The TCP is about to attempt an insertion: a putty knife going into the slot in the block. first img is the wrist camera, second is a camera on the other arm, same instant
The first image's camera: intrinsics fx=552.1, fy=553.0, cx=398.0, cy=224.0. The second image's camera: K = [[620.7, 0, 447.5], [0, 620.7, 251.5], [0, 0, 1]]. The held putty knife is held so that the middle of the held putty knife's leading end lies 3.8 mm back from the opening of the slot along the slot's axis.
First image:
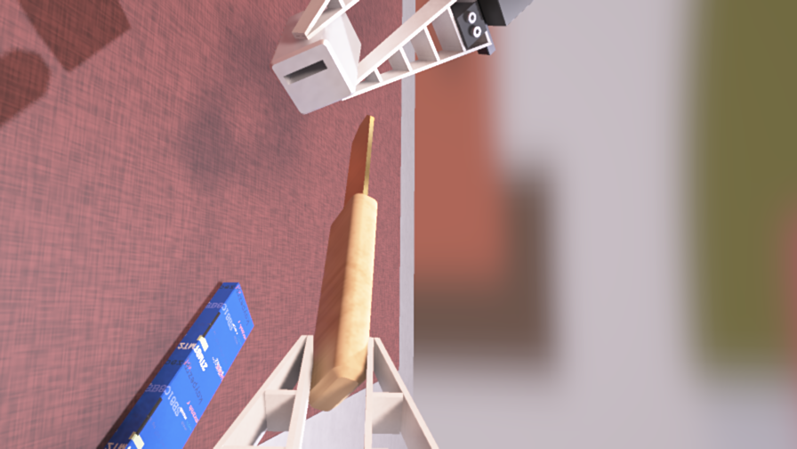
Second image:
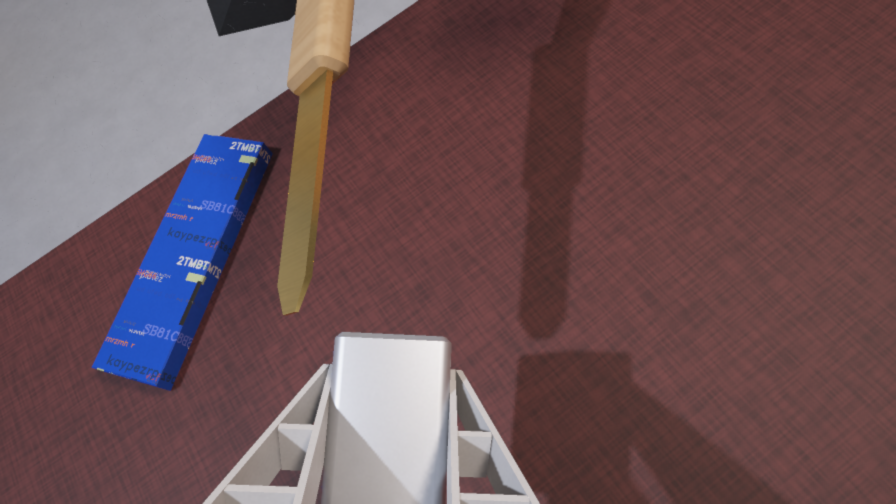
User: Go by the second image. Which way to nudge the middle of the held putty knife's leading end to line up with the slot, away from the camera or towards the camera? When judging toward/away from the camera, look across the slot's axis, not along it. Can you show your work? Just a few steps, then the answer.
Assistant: The second image: tip at (290, 313), slot at (412, 342)
The first image: tip at (363, 120), slot at (305, 72)
Let g be the gap along the axis, d the offset away from the second image's camera, and s the offset to the right in the second image
s ≈ -30.8 mm
In the second image it looks 5.5 mm out along the axis: 0.99 g - 0.12 d - 0.01 s = 5.5
In the first image it looks 11.9 mm out along the axis: 0.48 g + 0.68 d - 0.56 s = 11.9
Solving: g = 4.0 mm, d = -10.7 mm
Answer: away

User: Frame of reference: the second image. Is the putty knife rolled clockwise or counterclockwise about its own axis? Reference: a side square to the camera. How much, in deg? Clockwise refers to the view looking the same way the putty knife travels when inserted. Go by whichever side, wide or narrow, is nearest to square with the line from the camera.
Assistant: 22° counterclockwise

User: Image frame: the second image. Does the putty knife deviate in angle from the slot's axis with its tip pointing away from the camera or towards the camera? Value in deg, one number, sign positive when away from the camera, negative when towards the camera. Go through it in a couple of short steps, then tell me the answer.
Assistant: Tip at (290, 313)
50 mm back along its center line: (311, 126)
If it were straight, that would be at (311, 126)
The difference has a component of 0.2 px away from the camera
At about 1.73 px/mm, that's 0.2 / 1.73 = 0.1 mm
Its back end leans asin(0.1 / 50) = 0° that way
Answer: 0

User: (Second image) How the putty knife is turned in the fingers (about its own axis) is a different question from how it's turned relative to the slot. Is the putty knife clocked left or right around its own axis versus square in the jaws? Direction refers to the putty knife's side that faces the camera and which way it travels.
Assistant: left

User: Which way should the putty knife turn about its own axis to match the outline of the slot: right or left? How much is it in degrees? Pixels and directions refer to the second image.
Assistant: 34° left

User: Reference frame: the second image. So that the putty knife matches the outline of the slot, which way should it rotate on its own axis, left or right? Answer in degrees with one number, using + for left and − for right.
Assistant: +34
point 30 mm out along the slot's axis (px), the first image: (295, 109)
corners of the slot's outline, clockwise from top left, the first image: (283, 76), (322, 59), (327, 68), (288, 85)
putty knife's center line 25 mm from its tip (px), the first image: (360, 153)
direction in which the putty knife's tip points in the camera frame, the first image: [0.01, -0.68, 0.74]
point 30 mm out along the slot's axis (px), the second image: (418, 233)
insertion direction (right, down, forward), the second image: [-0.04, 0.96, -0.27]
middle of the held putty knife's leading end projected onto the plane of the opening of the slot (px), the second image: (288, 329)
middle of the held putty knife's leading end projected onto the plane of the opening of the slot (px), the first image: (364, 116)
